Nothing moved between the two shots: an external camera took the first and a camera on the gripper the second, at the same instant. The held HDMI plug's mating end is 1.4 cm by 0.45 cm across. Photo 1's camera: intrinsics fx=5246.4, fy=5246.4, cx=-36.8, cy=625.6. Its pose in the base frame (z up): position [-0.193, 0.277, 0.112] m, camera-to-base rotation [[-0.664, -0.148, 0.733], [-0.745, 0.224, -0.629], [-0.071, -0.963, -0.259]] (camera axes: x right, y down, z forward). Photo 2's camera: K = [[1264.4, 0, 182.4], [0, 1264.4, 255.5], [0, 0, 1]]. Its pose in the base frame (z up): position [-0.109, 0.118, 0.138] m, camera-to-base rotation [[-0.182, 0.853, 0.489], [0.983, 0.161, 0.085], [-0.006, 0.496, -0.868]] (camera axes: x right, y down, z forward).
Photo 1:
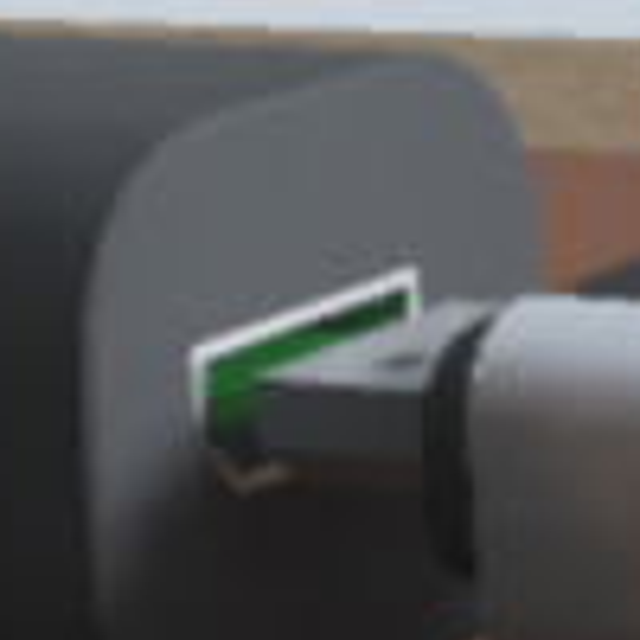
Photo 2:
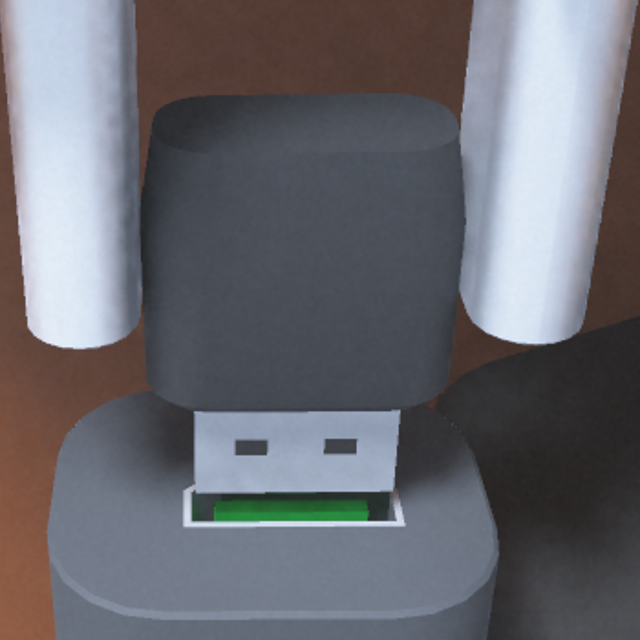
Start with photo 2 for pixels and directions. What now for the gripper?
It's lined up and straight, so push it straight in.

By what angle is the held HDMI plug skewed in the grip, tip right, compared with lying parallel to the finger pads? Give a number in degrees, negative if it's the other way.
0
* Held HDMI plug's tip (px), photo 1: (354, 394)
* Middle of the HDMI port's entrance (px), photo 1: (310, 384)
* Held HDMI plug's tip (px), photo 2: (291, 474)
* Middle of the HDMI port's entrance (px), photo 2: (291, 497)
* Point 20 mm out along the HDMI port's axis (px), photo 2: (300, 260)
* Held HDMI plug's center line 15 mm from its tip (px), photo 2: (298, 297)
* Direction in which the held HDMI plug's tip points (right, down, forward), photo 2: [0.02, 0.87, 0.50]
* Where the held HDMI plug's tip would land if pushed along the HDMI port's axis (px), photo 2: (291, 495)
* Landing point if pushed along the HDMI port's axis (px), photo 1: (310, 390)
